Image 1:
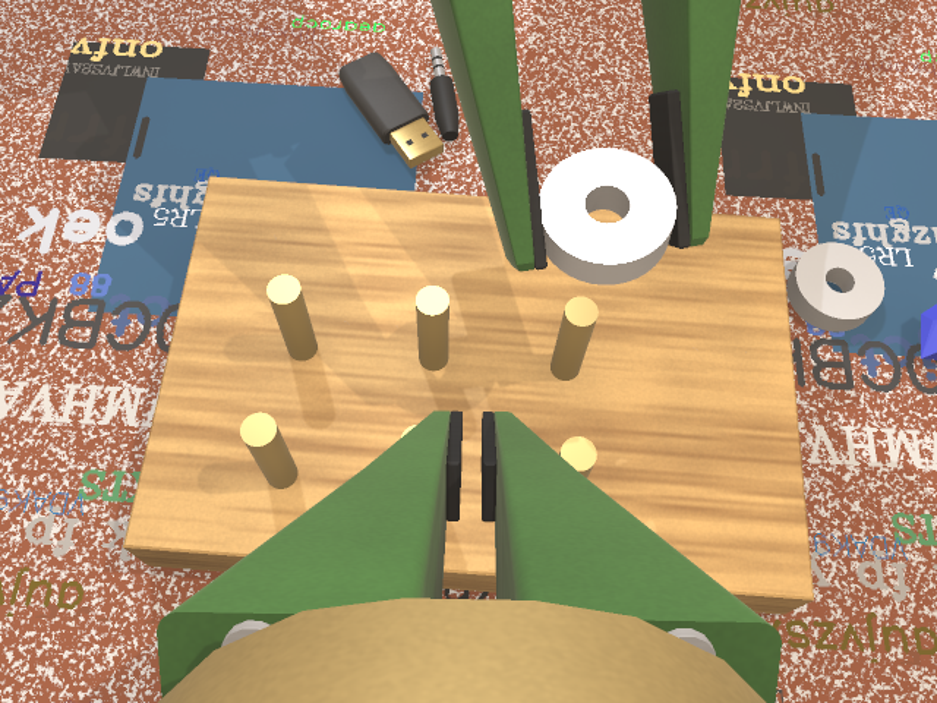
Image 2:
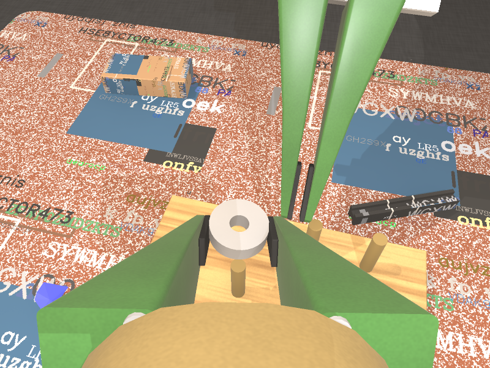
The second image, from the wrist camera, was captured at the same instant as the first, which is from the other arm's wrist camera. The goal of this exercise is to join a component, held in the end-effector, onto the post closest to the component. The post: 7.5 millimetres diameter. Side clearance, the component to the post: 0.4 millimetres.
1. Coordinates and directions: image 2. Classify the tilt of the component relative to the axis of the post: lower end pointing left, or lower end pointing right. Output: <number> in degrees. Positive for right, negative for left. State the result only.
-4
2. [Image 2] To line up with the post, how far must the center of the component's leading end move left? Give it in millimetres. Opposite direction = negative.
-0.1
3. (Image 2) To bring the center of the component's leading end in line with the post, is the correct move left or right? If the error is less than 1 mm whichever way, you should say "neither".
neither
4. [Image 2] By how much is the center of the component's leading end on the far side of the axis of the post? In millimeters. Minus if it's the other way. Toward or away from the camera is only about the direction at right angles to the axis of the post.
-1.3
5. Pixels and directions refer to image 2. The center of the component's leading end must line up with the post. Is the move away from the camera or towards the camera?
Away
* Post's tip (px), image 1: (581, 311)
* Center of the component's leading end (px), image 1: (603, 227)
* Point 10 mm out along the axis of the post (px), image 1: (588, 289)
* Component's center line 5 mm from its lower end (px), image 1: (605, 213)
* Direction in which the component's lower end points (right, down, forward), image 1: [0.05, 0.41, 0.91]
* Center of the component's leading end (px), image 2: (237, 233)
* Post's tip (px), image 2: (238, 265)
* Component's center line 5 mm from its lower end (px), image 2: (238, 227)
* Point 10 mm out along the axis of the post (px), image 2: (238, 255)
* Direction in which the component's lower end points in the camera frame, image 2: [-0.07, 0.61, 0.79]
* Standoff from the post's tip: 31.7 mm
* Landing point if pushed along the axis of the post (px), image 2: (238, 267)
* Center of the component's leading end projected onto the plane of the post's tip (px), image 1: (580, 306)
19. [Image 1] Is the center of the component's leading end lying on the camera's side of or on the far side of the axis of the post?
Far side
